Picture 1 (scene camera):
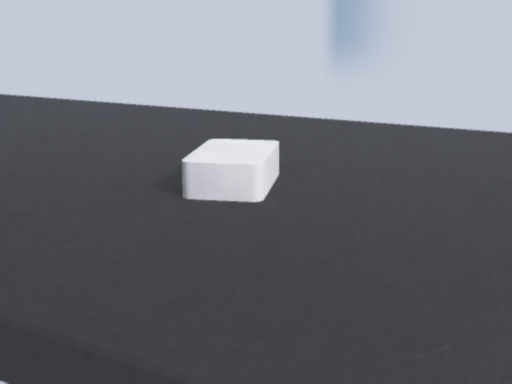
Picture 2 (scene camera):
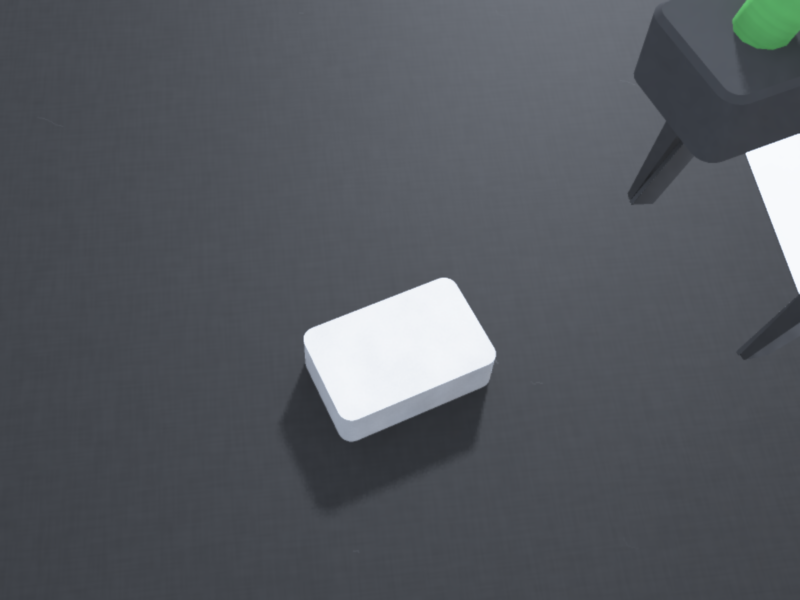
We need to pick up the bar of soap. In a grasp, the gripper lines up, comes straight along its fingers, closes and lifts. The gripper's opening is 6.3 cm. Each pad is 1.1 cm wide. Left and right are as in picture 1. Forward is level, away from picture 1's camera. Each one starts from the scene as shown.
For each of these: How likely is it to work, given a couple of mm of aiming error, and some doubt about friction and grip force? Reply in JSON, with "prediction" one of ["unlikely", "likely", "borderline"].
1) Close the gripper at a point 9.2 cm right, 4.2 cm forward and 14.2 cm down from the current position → {"prediction": "borderline"}
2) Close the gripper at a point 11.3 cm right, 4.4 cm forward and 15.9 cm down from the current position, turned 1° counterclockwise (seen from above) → {"prediction": "unlikely"}
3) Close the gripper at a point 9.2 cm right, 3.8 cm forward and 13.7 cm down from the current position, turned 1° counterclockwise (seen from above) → {"prediction": "unlikely"}
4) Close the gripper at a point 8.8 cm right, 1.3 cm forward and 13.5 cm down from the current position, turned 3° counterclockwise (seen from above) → {"prediction": "unlikely"}
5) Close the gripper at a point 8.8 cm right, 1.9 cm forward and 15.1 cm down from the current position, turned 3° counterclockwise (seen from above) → {"prediction": "likely"}
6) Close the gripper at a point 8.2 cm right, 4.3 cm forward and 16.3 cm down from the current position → {"prediction": "unlikely"}
